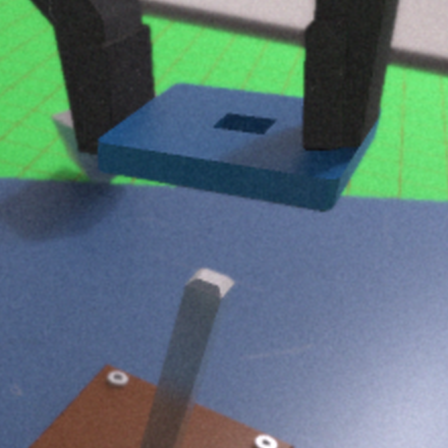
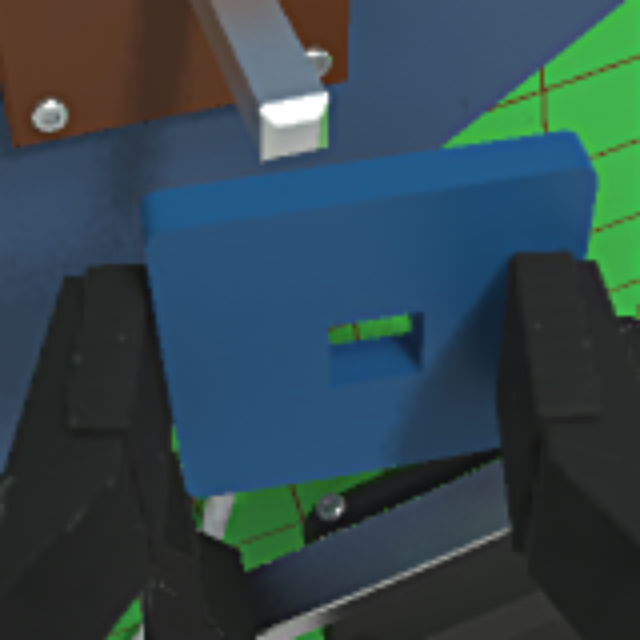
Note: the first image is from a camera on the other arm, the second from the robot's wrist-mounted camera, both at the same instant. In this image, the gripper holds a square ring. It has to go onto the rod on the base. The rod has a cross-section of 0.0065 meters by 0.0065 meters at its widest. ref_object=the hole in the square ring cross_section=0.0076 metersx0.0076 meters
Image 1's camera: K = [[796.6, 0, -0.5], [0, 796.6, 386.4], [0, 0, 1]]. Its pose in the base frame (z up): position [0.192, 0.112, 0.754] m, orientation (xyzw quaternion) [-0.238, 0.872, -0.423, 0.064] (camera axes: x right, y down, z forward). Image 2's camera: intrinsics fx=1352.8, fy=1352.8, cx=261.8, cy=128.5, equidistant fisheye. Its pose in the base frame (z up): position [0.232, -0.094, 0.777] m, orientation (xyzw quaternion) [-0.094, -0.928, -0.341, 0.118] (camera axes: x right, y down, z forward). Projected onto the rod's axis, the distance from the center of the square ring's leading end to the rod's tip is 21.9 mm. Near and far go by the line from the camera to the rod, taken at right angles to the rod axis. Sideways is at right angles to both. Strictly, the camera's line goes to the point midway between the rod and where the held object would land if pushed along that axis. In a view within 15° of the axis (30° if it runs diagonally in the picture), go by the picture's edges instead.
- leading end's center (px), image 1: (240, 153)
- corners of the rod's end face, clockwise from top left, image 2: (278, 124), (319, 115), (318, 148), (278, 156)
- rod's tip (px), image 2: (298, 136)
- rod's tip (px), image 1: (212, 277)
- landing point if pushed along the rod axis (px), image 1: (204, 275)
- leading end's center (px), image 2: (364, 309)
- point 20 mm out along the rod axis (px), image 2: (371, 285)
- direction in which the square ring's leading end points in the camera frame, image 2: [-0.15, -0.64, 0.75]
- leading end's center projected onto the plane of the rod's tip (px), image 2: (285, 143)
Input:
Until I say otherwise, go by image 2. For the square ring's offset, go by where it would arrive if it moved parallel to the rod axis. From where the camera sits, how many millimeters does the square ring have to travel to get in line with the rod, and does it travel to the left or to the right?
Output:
1.4 mm, to the right
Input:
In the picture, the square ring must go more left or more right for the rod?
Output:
More right
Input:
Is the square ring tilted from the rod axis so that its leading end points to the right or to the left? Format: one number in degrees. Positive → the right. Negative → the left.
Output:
7
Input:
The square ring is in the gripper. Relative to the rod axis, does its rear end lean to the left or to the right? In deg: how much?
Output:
7° left
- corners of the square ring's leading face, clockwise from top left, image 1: (93, 171), (173, 108), (376, 135), (330, 214)
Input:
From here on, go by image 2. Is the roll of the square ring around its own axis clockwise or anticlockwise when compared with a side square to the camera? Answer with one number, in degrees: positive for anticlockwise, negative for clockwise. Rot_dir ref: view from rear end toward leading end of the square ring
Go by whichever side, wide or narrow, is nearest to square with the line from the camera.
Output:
-10
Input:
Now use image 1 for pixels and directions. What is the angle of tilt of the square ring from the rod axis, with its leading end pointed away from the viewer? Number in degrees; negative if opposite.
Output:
-1
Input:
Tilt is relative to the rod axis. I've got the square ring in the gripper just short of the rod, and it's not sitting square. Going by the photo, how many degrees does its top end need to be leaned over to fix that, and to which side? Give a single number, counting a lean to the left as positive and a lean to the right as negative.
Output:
-8°
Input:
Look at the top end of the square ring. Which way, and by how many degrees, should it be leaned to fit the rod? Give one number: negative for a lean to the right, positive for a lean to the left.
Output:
-8°
